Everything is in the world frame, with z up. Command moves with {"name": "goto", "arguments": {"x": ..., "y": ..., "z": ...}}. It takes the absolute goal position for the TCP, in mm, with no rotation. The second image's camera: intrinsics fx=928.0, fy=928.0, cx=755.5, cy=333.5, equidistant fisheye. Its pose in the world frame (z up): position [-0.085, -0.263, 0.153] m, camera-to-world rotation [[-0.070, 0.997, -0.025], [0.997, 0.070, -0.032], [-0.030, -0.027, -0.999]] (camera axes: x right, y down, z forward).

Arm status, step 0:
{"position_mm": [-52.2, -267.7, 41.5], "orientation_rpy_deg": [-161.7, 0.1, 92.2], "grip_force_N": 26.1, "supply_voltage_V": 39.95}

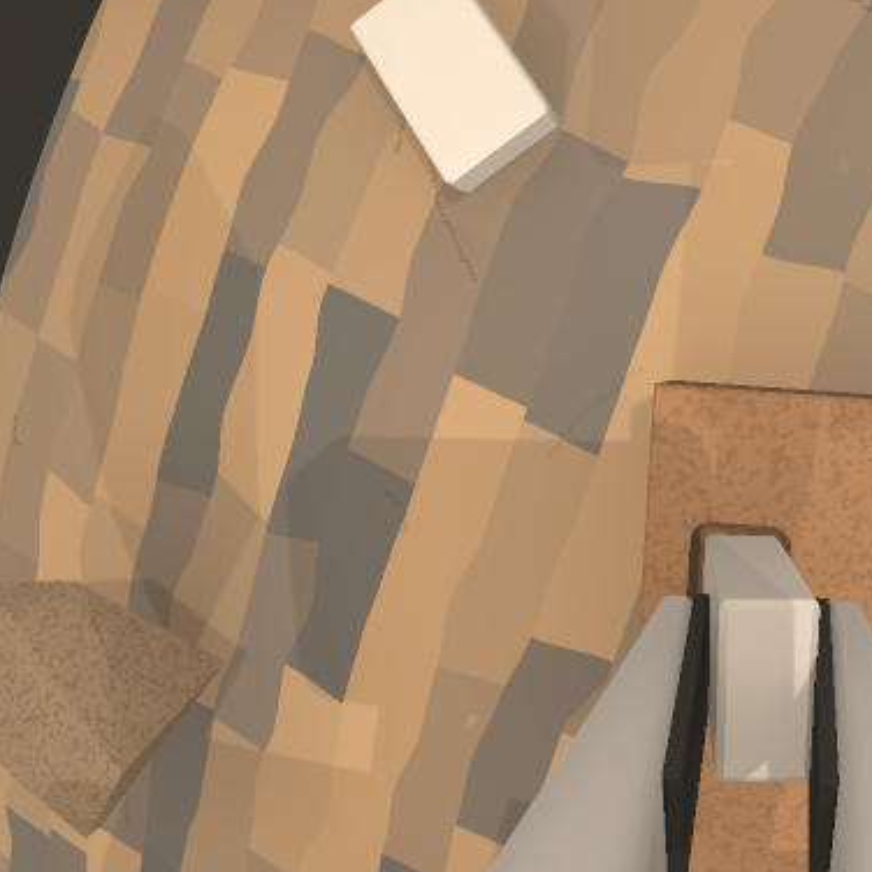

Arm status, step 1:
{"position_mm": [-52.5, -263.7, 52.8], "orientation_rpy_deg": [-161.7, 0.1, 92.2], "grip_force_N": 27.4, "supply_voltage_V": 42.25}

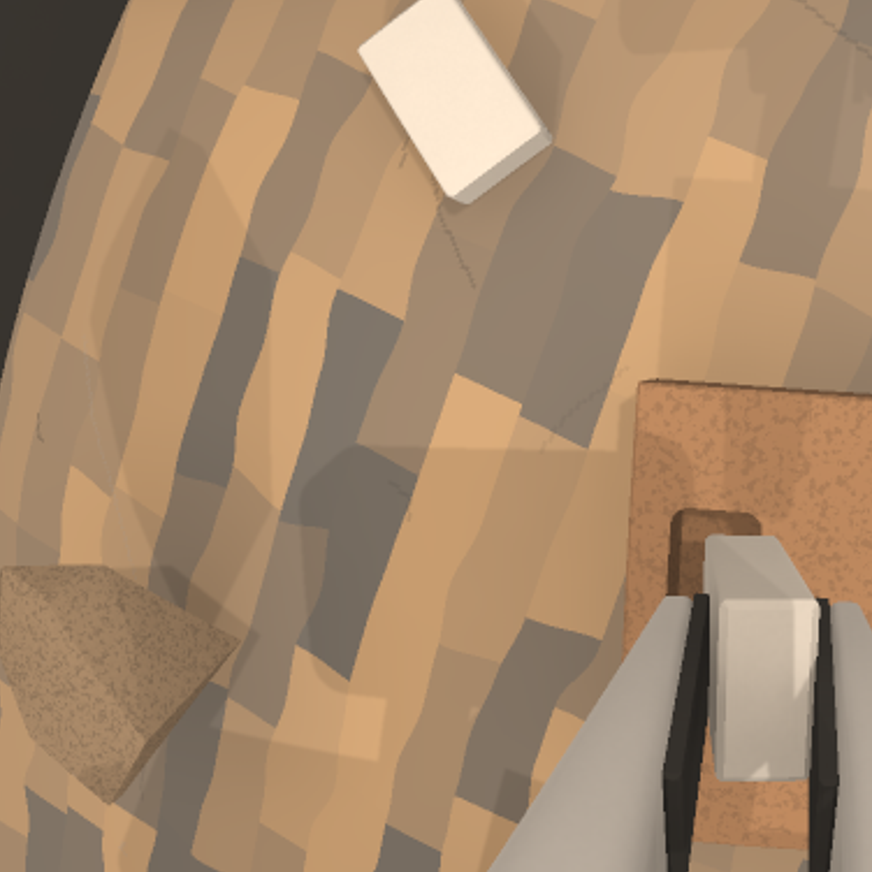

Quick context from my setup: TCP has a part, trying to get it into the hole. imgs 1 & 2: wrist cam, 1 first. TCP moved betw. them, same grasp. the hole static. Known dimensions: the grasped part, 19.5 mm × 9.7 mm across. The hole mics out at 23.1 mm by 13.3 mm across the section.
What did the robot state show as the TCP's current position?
[-52.5, -263.7, 52.8]
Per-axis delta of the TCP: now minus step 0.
[-0.3, 4.0, 11.3]
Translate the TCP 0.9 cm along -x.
{"name": "goto", "arguments": {"x": -61.5, "y": -263.7, "z": 52.8}}
